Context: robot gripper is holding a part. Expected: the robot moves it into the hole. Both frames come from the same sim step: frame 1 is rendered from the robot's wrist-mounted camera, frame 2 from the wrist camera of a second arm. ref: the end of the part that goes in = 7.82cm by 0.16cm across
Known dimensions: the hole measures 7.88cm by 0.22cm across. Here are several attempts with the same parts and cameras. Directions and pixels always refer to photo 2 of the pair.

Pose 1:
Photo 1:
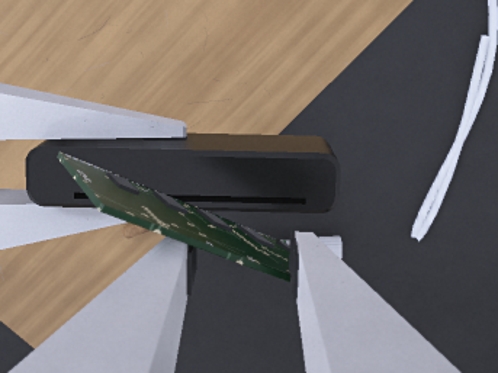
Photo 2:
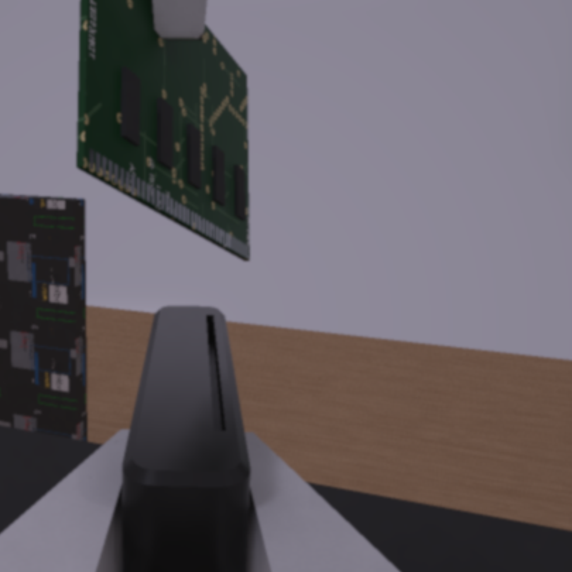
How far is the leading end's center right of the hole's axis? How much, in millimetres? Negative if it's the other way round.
-7.9

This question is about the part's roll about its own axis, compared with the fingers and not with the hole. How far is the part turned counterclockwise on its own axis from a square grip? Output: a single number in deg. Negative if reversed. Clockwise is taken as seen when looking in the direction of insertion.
-26

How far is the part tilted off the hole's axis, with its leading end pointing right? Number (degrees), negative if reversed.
2
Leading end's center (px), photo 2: (182, 225)
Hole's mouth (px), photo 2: (213, 358)

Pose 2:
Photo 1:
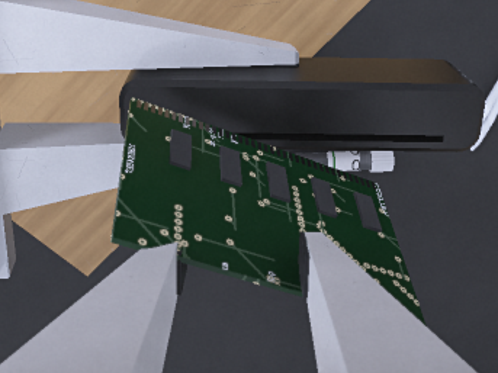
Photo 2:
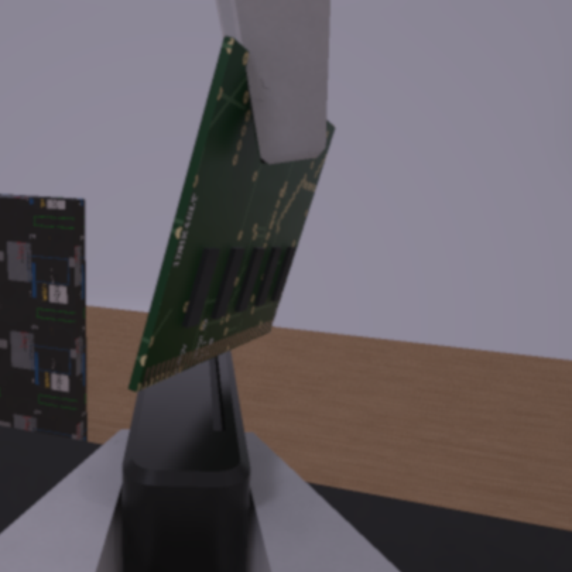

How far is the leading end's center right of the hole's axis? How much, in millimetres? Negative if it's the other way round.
0.6

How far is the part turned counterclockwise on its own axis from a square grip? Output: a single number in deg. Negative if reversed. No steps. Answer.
-24

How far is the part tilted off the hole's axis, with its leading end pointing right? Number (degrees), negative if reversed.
-14
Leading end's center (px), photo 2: (216, 354)
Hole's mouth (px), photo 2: (213, 358)

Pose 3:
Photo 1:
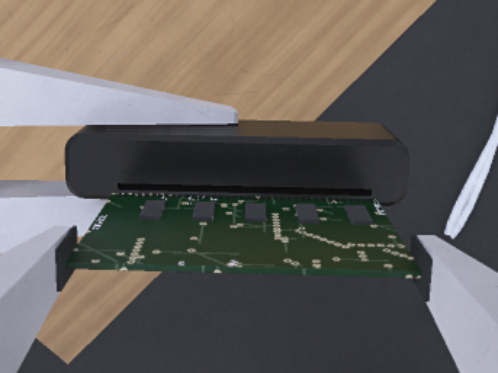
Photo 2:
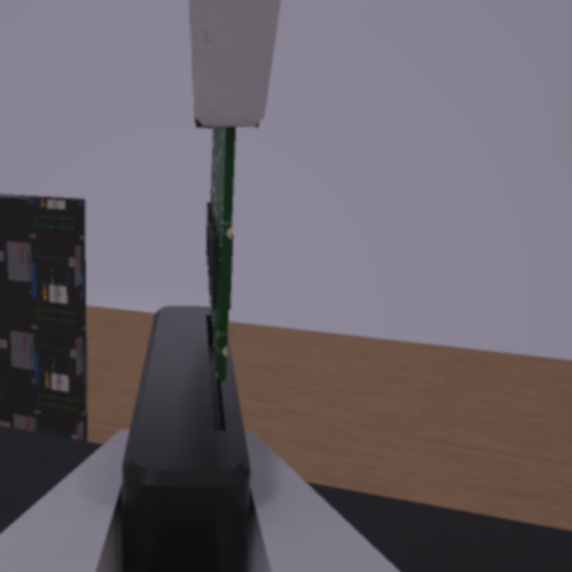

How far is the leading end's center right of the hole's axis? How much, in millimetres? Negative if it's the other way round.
0.0

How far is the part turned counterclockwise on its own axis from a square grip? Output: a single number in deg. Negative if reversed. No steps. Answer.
0

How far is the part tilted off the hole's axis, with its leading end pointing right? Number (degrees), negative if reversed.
0
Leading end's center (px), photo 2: (214, 320)
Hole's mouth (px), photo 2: (213, 358)
